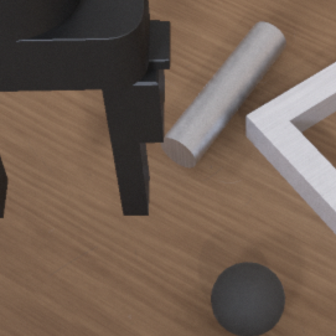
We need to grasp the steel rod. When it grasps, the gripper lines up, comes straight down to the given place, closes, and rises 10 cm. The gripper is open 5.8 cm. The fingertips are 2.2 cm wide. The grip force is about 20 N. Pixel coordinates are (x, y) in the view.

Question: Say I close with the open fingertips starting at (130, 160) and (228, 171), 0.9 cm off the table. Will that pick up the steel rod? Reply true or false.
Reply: false
